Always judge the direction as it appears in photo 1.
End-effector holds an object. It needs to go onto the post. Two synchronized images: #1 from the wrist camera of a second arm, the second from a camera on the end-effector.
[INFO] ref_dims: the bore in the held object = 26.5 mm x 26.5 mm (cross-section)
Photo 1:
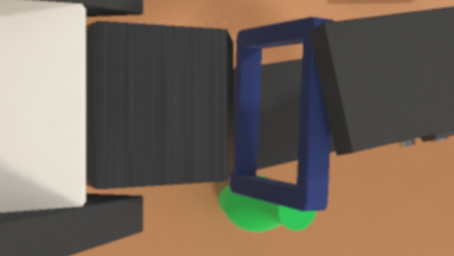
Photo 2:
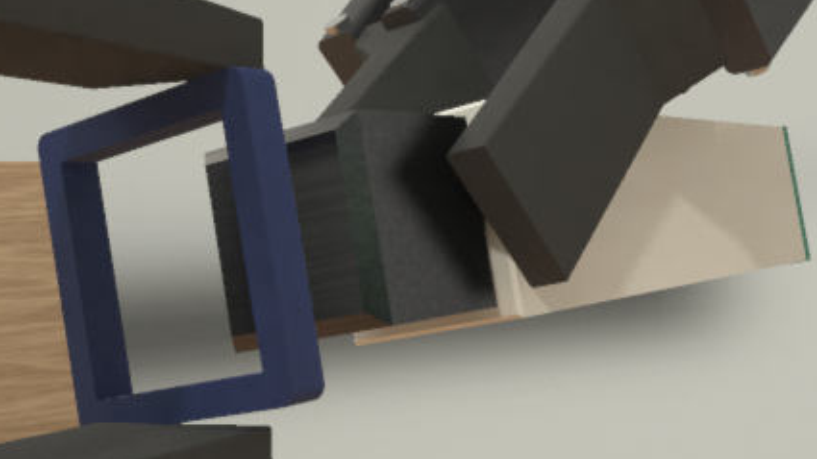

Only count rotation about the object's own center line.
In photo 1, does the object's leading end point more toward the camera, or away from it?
toward
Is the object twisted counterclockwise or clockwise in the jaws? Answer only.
clockwise
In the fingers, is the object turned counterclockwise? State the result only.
no
